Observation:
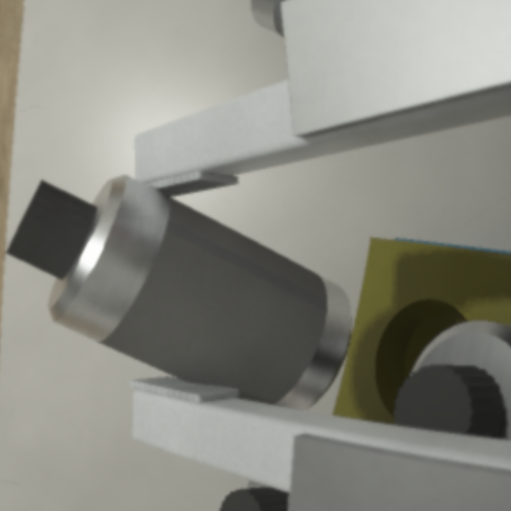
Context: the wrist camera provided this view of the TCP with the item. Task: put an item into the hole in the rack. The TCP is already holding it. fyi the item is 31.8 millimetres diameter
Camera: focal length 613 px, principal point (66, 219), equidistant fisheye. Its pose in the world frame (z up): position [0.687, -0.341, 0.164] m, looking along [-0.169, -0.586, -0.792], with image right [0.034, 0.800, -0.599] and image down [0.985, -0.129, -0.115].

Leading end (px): (310, 353)
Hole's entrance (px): (423, 364)
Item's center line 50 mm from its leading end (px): (105, 255)
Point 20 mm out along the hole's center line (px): (379, 362)
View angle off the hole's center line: 33.8°
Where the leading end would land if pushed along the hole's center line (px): (422, 359)

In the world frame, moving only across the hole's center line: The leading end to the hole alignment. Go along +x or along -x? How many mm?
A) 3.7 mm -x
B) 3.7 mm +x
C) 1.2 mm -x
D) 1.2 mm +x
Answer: D

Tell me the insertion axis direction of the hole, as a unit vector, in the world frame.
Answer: [0.14, 0.50, -0.86]

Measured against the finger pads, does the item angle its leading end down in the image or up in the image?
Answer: Down

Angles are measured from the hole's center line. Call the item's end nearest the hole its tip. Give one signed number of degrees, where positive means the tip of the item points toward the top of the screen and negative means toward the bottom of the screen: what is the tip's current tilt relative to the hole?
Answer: -18.2

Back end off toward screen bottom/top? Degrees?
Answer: Toward screen top, 18.2°

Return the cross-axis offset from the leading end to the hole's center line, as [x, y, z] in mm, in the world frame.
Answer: [1.2, 0.2, 0.3]

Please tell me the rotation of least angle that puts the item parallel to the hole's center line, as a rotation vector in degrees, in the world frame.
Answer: [-12, 17, 8]

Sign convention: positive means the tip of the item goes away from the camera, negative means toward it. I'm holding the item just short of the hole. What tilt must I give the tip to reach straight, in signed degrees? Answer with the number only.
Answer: 13.4

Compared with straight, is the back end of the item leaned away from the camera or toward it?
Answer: Away from the camera
